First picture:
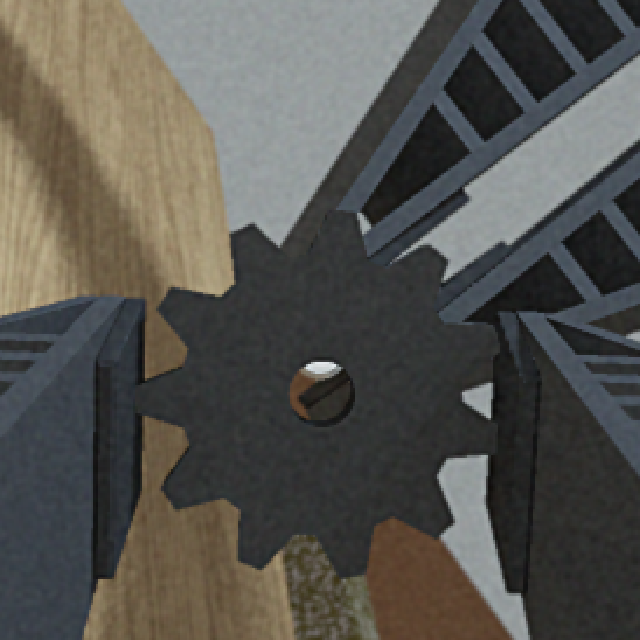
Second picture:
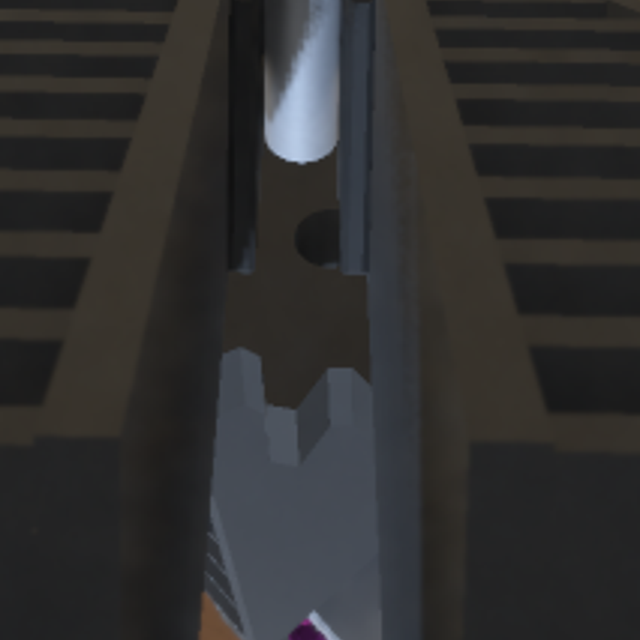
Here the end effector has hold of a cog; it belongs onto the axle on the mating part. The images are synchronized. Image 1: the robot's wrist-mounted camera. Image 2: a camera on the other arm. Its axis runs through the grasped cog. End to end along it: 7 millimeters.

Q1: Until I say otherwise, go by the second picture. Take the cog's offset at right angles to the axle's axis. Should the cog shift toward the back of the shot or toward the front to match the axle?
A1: Toward the front
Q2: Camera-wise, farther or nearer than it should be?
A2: Farther
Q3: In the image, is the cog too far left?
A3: No
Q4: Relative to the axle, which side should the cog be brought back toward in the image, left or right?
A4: Left
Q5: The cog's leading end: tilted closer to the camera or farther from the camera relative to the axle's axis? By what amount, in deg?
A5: 1.4° farther
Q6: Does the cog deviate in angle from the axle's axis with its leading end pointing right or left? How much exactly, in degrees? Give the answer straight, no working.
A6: 2.1° left
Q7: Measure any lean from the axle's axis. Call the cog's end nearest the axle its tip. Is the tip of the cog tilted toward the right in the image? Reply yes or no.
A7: no
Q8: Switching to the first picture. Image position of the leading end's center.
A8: [318, 389]
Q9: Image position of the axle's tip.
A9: [319, 352]
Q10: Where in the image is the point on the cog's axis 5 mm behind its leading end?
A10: [321, 393]
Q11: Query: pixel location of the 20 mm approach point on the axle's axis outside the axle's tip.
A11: [319, 358]
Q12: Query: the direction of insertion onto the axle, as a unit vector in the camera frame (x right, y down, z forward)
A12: [-0.02, 0.01, 1.00]
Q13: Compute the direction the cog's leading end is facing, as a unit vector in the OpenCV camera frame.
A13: [-0.06, 0.00, 1.00]
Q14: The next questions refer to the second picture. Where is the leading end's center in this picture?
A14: [330, 237]
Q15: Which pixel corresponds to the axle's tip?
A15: [301, 138]
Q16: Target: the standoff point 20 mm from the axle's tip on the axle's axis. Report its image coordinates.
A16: [300, 303]
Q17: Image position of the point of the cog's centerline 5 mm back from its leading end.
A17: [331, 278]
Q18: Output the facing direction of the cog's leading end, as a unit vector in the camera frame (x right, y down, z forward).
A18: [-0.02, -0.72, -0.69]
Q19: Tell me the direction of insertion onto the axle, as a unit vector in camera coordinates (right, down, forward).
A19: [0.02, -0.71, -0.71]
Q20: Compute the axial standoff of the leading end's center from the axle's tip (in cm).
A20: 1.4
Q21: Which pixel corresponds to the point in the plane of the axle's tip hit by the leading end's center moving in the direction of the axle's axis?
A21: [333, 118]
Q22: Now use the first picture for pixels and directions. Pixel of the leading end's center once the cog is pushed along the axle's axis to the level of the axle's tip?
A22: [318, 382]
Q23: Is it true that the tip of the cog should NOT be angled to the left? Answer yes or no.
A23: yes
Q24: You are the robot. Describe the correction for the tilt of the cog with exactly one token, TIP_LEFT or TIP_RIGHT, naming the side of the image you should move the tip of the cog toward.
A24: TIP_RIGHT
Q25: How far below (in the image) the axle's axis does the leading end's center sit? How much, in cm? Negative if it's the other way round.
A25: 0.3
